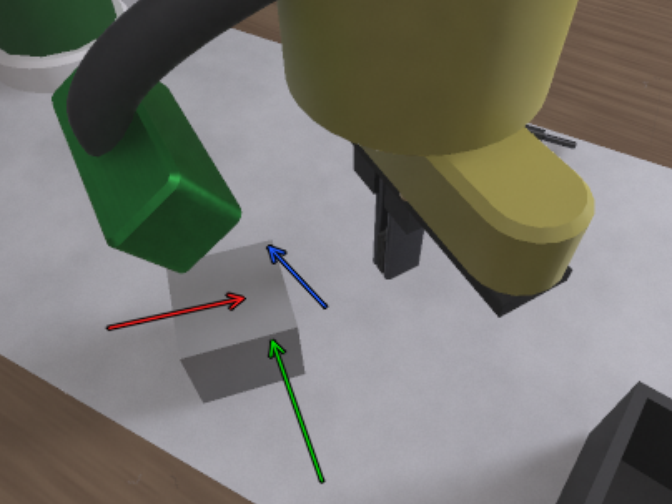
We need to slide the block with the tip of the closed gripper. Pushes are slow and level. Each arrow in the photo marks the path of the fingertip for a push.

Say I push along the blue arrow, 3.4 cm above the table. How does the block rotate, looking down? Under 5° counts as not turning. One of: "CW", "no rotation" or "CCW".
CCW
